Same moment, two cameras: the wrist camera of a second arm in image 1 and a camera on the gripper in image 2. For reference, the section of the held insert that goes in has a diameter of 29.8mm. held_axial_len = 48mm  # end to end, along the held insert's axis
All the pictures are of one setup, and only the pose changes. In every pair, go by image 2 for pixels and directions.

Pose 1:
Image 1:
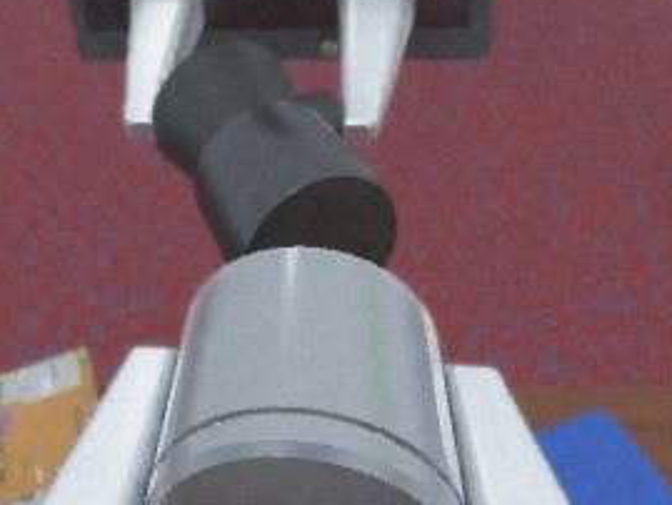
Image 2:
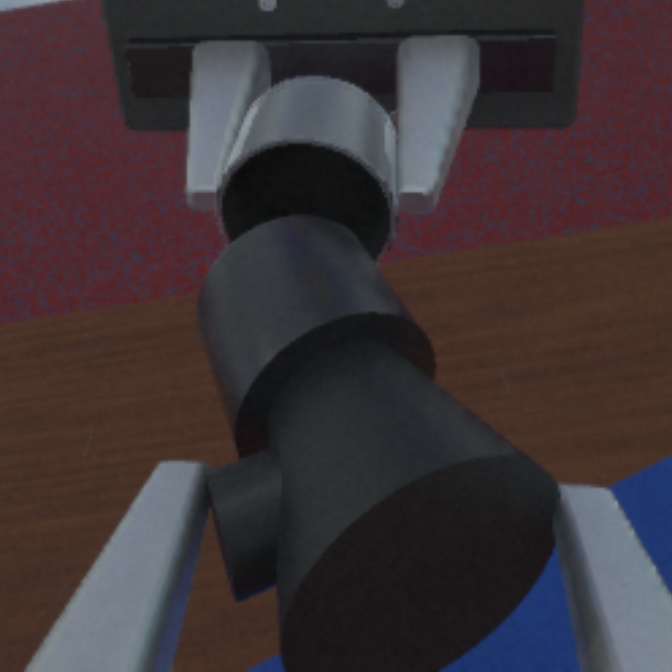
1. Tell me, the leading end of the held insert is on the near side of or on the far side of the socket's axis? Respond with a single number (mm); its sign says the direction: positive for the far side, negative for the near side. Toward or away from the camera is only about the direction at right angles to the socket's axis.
1.6

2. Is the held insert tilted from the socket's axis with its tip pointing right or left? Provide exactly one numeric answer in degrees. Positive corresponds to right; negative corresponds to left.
-27.3

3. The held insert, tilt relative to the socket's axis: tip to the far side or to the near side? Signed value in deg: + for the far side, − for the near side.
5.8

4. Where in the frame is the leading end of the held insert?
[282, 289]

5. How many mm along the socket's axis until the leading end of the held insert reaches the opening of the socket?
17.5 mm

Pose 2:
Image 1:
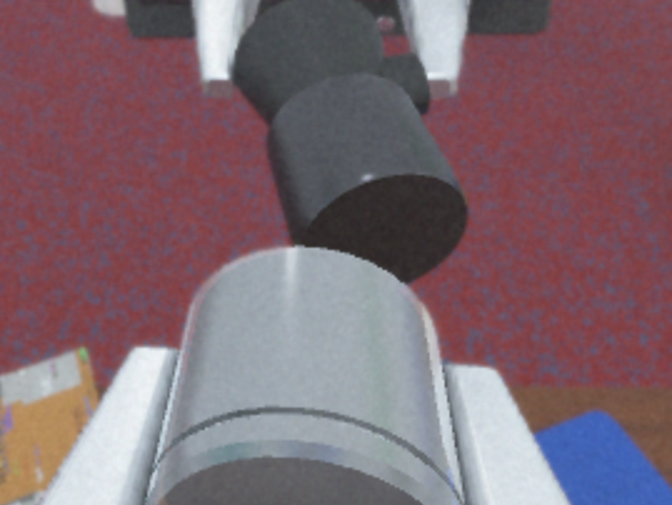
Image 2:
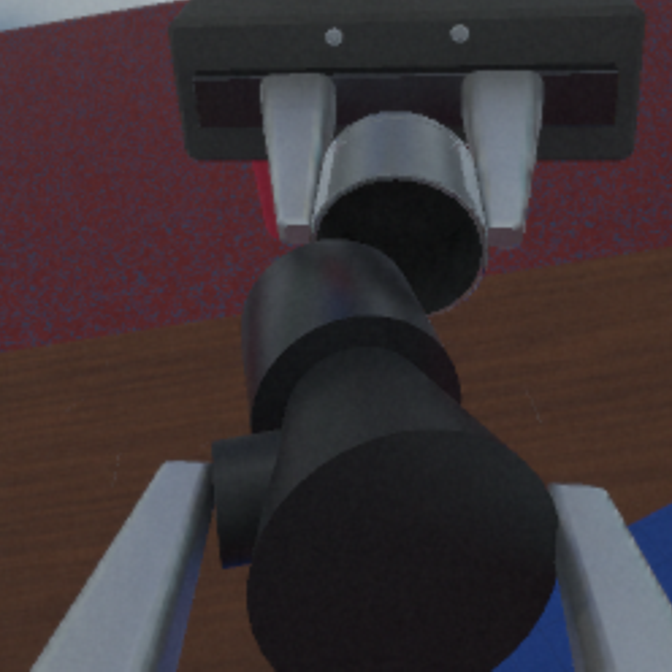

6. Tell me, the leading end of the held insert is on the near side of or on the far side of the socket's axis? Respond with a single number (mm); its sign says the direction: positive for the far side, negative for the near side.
0.4

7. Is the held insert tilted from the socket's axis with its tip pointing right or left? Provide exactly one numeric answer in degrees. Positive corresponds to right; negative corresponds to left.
-15.1

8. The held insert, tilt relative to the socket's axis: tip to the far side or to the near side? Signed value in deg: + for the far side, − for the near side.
10.8

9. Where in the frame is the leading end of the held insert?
[327, 317]

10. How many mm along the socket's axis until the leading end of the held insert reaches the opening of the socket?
19.1 mm

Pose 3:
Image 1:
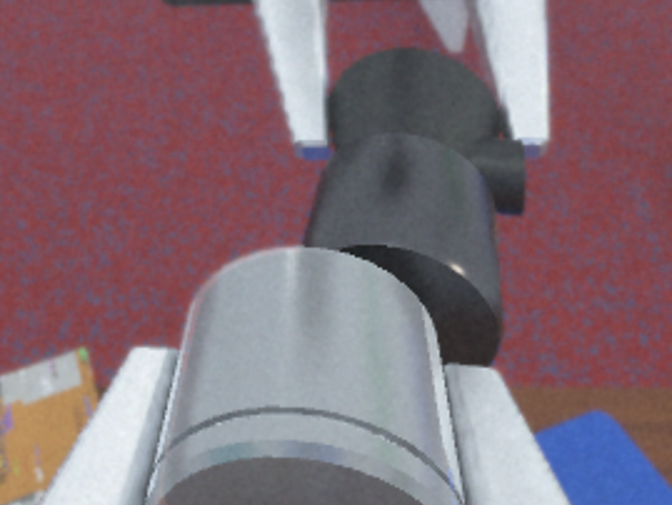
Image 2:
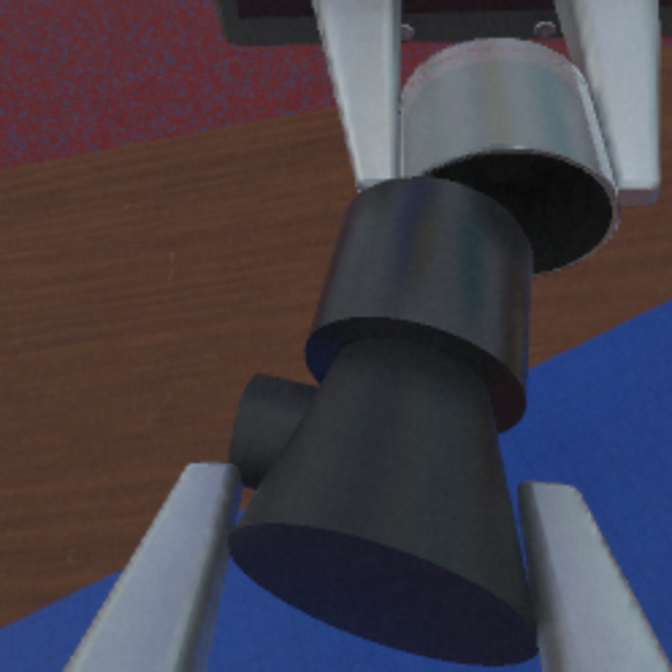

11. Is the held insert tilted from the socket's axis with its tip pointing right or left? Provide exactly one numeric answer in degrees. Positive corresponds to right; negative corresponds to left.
9.2

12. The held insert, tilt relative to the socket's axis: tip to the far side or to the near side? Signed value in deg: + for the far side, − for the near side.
2.1

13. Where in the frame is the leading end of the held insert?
[434, 237]

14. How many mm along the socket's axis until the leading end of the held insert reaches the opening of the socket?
3.7 mm

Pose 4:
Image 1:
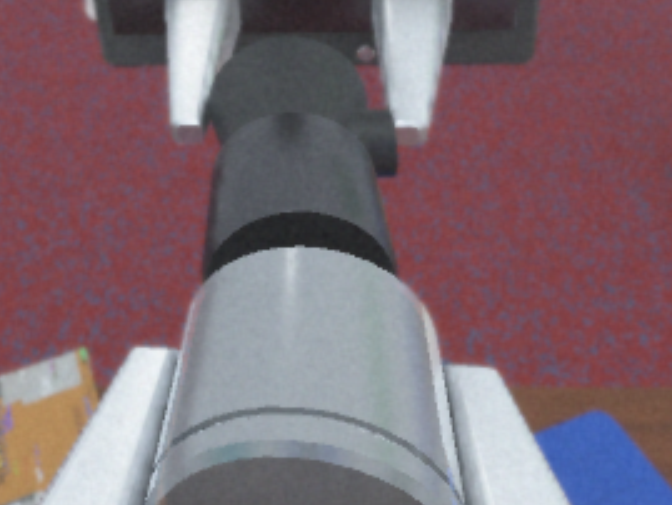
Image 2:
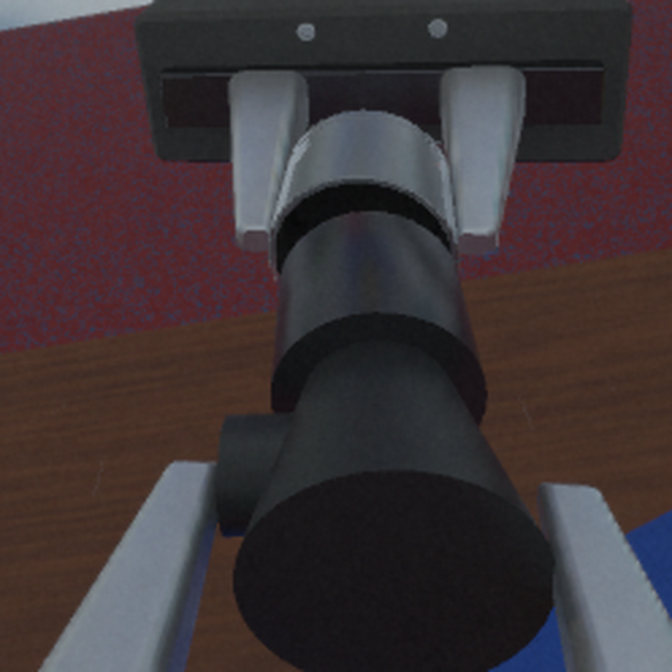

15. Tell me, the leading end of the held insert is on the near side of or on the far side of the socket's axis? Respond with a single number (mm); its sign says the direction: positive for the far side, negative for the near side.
-1.5

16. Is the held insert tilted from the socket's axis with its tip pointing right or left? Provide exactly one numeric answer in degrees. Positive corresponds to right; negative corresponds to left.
-5.5

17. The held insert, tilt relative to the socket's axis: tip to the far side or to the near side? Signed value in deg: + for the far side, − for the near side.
0.5

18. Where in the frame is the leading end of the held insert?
[368, 283]

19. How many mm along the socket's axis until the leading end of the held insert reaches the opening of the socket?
7.9 mm

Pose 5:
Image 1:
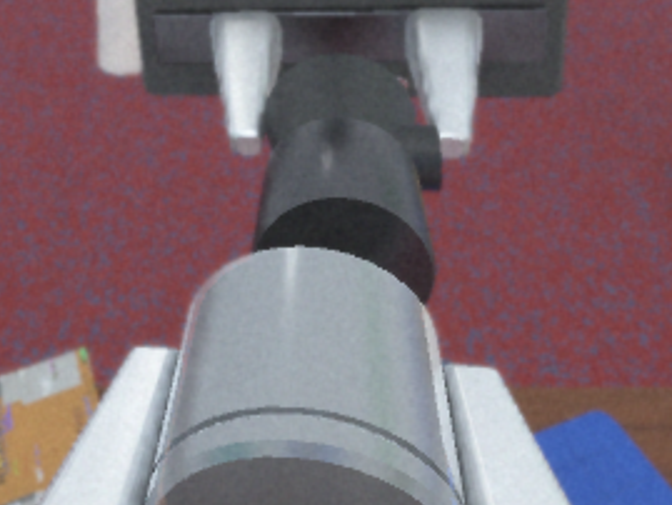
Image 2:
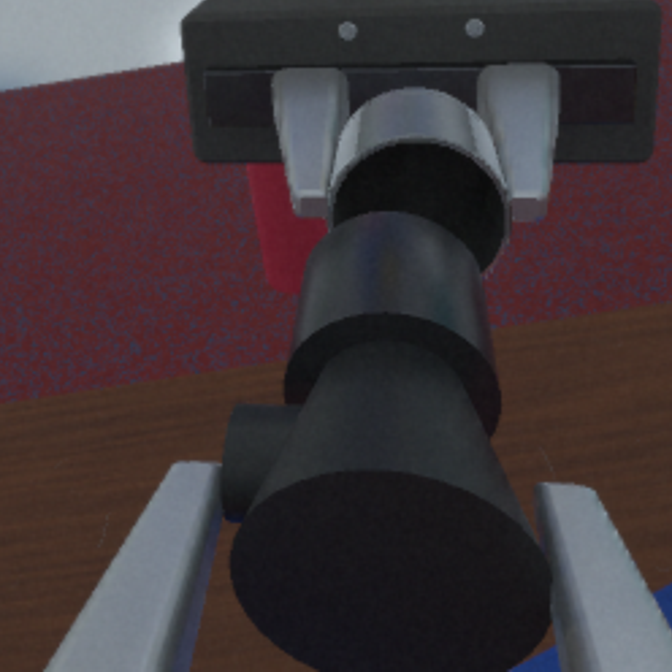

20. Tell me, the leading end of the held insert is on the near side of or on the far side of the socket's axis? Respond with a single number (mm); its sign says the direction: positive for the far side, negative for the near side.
3.1

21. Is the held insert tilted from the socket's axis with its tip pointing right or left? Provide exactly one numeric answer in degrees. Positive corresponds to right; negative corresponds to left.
0.0

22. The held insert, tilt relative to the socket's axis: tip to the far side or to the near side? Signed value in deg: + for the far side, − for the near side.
-5.3

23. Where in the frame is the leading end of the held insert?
[392, 283]

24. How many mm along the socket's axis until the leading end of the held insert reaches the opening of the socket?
15.0 mm
